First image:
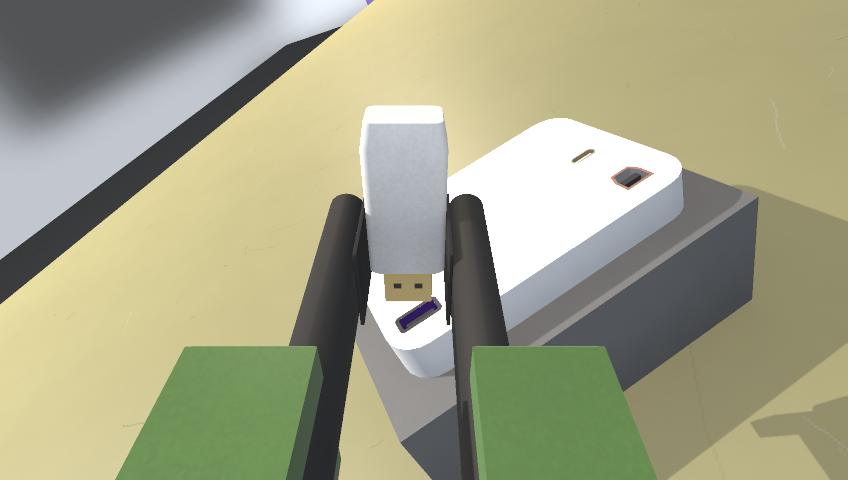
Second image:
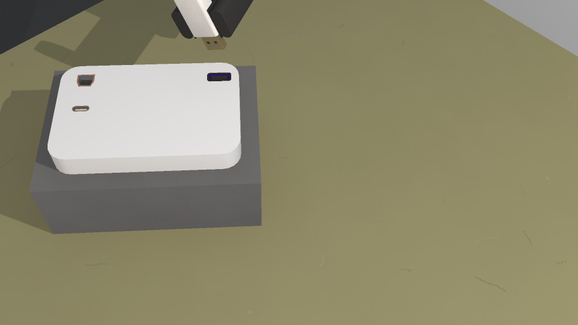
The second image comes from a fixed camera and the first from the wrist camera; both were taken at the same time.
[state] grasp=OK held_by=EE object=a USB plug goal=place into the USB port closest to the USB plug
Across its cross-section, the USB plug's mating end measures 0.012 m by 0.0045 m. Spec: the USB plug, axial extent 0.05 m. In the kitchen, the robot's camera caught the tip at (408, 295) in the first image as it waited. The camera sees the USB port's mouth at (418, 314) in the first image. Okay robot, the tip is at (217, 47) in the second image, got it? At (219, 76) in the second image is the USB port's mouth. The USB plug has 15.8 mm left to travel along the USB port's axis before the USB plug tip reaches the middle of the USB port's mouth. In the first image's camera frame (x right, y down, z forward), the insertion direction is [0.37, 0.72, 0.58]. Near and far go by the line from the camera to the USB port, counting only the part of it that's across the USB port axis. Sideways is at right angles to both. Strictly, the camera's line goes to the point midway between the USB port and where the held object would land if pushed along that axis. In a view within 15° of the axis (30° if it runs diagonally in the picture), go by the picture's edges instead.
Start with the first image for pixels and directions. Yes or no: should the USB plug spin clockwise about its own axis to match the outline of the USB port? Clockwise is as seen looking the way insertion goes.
No
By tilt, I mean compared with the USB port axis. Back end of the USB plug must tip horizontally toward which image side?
Left
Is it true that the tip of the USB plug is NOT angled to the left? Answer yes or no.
no
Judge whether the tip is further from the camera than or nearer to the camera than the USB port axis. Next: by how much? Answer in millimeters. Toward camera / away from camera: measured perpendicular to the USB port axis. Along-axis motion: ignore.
Nearer, 9 mm
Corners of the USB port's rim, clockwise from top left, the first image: (398, 320), (432, 298), (438, 307), (403, 330)
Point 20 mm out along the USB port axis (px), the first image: (390, 268)
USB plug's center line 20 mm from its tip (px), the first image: (407, 235)
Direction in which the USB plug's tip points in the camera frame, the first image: [0.00, 0.79, 0.61]
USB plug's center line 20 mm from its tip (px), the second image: (203, 20)
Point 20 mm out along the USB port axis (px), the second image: (217, 53)
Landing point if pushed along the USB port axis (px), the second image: (219, 66)
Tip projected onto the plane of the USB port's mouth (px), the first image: (430, 332)
